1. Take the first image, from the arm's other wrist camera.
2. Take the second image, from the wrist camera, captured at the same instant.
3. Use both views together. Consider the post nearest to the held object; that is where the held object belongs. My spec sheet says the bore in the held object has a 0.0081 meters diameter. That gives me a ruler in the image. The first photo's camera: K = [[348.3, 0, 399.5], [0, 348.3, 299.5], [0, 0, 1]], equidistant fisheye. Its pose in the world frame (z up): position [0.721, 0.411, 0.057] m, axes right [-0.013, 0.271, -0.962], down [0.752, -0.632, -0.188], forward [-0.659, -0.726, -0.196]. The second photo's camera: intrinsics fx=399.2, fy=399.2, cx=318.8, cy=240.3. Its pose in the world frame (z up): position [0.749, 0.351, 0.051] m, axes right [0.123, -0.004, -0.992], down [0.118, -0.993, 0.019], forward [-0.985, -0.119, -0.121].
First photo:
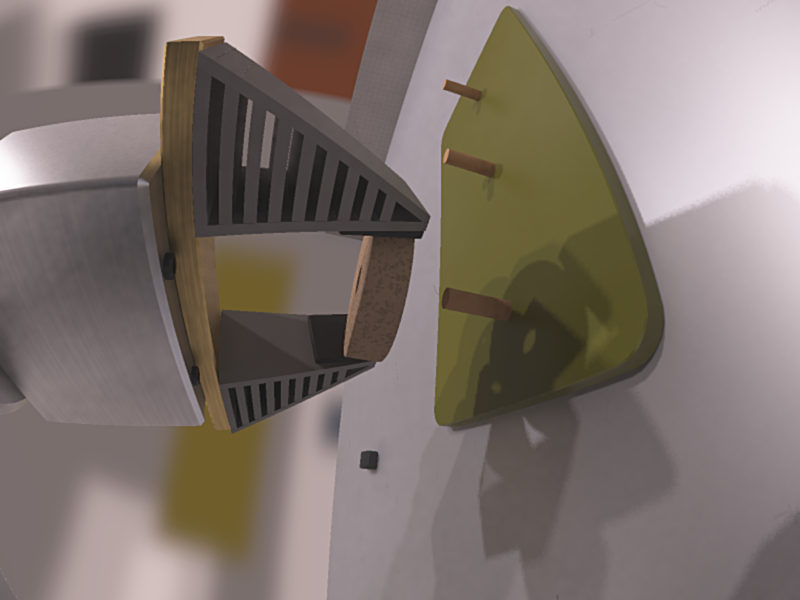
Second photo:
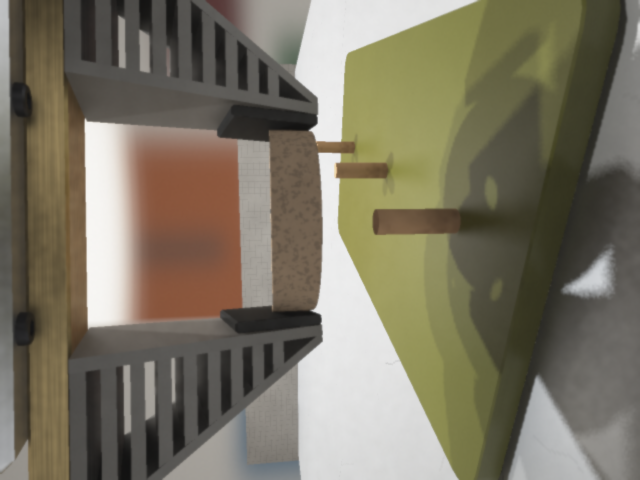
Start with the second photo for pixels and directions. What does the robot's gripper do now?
It's lined up and straight, so push it straight on.
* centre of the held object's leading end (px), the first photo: [392, 286]
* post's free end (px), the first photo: [445, 298]
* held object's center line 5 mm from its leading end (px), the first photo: [374, 283]
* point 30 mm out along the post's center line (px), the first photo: [338, 276]
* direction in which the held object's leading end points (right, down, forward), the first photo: [0.96, 0.19, 0.20]
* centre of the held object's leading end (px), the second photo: [311, 221]
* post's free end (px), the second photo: [375, 222]
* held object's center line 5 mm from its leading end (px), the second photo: [289, 221]
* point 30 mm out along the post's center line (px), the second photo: [247, 223]
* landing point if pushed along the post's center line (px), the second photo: [375, 220]
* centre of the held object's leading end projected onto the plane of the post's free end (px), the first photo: [446, 297]
